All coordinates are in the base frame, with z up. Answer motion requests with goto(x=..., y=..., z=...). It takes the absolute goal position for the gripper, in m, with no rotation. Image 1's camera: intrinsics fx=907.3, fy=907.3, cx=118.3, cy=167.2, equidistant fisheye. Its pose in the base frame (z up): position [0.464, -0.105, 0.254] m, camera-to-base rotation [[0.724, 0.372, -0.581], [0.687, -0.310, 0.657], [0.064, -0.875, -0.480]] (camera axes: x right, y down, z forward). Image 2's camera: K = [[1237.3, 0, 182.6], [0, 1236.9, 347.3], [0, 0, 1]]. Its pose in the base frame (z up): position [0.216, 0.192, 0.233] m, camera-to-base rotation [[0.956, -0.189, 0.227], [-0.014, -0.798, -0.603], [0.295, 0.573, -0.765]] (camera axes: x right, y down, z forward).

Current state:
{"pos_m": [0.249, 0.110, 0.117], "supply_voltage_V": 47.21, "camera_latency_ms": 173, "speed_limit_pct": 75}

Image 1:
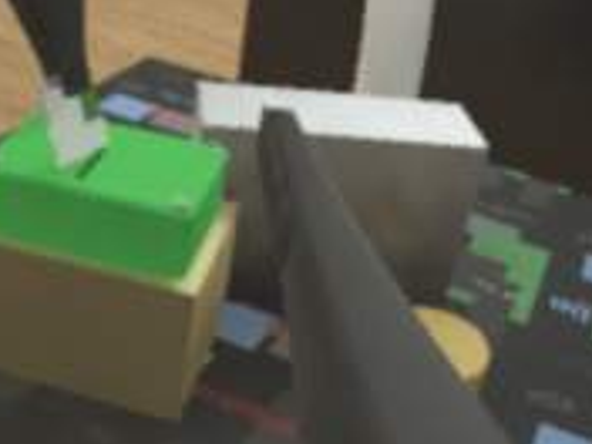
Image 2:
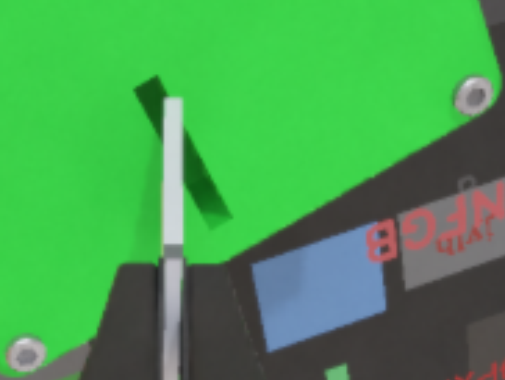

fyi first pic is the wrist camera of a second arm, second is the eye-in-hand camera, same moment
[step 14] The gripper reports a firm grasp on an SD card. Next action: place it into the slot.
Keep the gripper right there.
goto(x=0.249, y=0.110, z=0.117)
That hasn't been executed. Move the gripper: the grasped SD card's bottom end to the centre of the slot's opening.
goto(x=0.252, y=0.111, z=0.114)
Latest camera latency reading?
173 ms
